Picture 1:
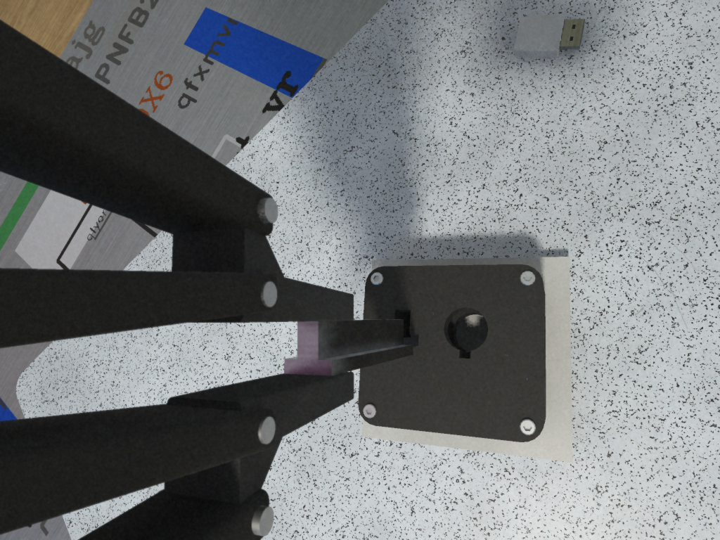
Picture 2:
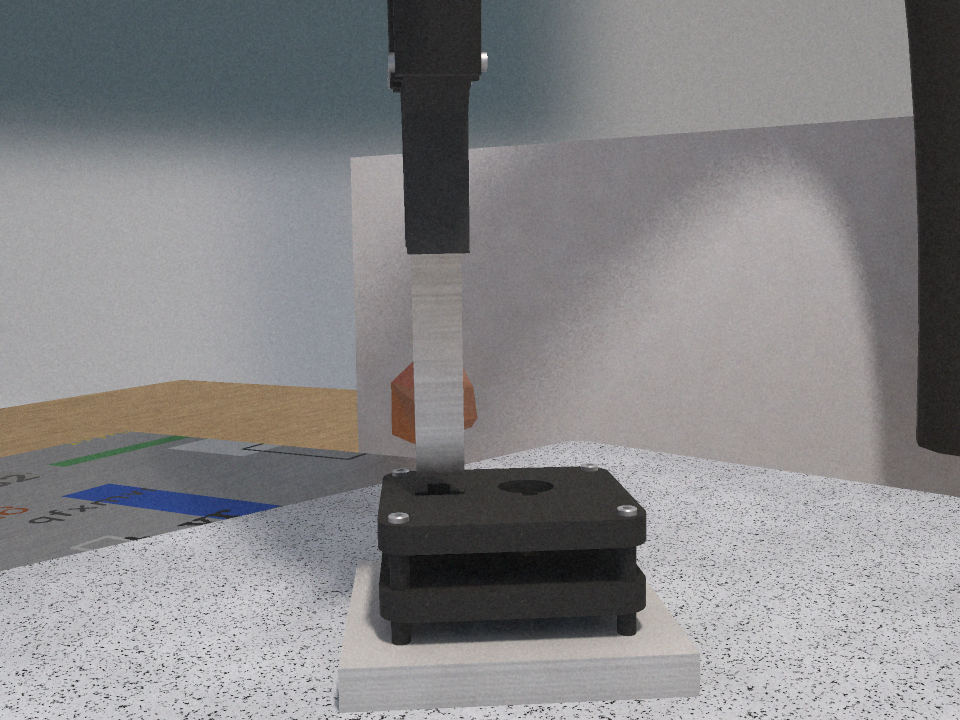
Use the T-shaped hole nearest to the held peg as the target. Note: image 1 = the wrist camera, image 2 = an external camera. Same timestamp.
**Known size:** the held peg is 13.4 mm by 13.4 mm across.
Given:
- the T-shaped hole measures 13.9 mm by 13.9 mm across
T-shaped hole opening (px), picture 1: (401, 327)
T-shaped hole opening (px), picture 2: (439, 488)
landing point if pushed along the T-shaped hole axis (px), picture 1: (401, 337)
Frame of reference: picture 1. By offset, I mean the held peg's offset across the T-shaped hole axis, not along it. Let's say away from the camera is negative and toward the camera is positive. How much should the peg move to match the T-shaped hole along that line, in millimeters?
-1 mm
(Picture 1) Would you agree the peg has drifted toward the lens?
Yes
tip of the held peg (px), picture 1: (396, 336)
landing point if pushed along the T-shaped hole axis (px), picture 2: (439, 492)
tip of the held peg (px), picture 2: (439, 468)
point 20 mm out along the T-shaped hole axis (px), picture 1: (385, 322)
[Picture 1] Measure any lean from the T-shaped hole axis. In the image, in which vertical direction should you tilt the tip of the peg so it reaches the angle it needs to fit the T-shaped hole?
Down
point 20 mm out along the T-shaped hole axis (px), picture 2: (437, 421)
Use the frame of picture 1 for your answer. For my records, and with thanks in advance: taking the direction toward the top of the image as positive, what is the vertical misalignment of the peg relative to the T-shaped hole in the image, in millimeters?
-4 mm
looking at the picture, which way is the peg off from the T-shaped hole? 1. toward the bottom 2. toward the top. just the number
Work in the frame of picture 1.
1
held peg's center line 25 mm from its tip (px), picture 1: (373, 339)
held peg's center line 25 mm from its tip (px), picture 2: (437, 382)
